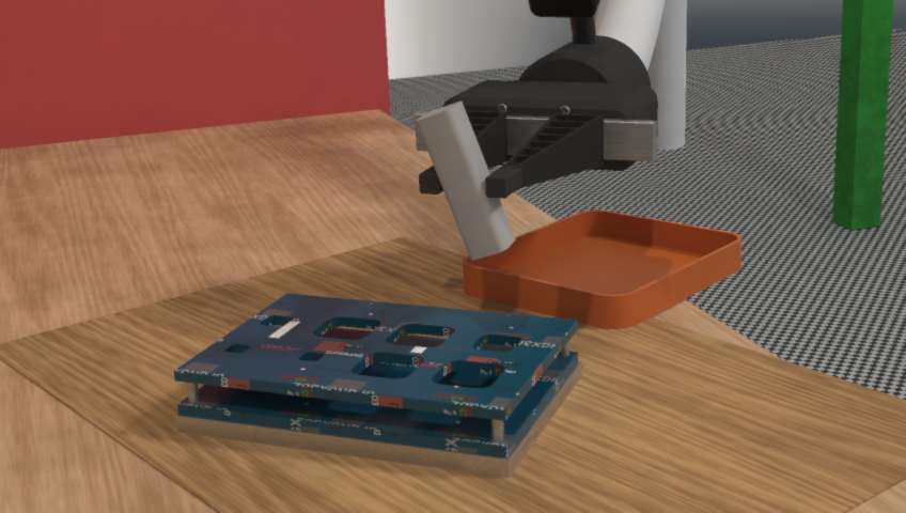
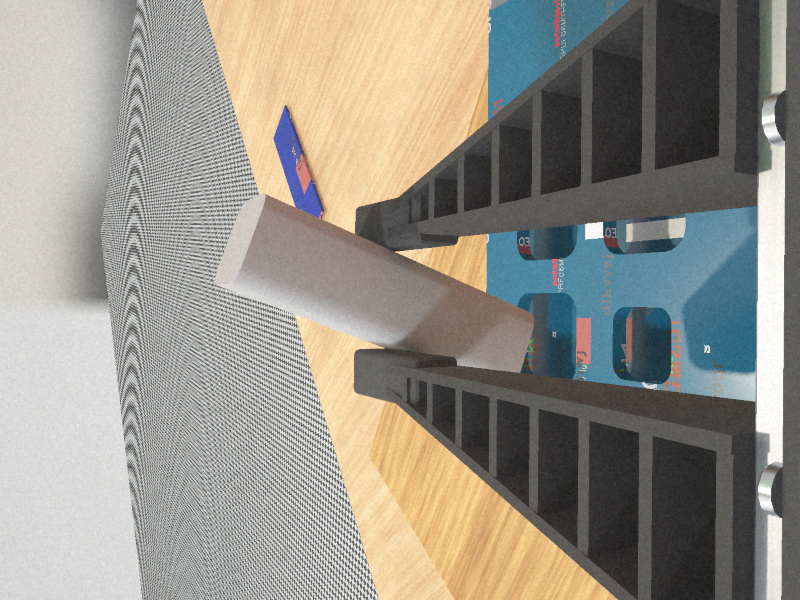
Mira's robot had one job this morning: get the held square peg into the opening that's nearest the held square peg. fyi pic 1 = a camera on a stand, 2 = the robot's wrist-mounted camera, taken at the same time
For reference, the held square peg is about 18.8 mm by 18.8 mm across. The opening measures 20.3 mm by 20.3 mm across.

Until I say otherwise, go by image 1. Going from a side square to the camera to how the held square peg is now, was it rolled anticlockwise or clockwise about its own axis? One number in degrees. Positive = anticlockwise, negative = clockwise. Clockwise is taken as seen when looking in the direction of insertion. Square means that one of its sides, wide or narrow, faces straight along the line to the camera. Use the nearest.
-25
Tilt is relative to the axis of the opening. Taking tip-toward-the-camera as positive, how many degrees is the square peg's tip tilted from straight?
5 degrees
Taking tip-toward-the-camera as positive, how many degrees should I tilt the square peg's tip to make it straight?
-5 degrees
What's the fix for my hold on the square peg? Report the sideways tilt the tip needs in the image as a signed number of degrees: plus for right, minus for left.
-19°
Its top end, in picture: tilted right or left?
left
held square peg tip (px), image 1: (493, 249)
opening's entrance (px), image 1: (497, 342)
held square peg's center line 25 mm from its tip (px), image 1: (473, 199)
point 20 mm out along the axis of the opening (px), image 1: (495, 302)
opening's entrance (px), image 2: (640, 344)
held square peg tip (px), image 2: (502, 348)
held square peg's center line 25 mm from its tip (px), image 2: (417, 313)
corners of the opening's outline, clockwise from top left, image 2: (612, 306), (671, 307), (671, 386), (612, 378)
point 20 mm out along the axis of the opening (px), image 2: (585, 346)
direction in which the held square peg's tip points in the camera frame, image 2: [0.83, 0.34, 0.44]
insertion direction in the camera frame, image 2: [0.87, 0.01, 0.50]
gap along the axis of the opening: 46.2 mm
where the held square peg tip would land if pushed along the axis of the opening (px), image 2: (638, 344)
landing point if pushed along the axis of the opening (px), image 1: (496, 343)
